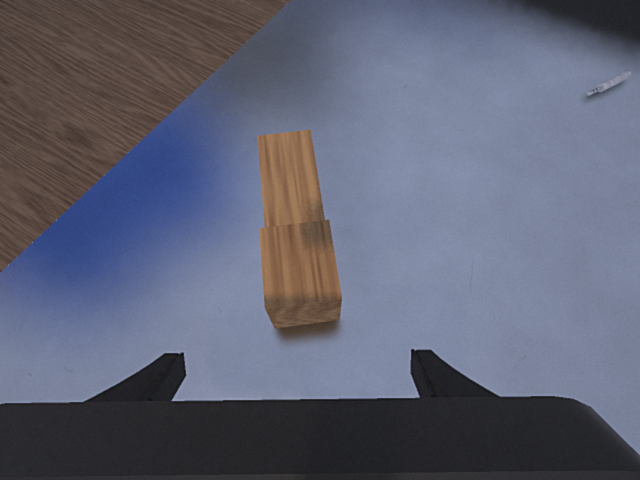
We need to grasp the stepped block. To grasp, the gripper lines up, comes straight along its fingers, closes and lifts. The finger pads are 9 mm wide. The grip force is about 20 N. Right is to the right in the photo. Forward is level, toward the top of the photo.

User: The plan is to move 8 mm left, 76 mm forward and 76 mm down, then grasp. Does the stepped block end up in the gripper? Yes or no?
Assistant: Yes
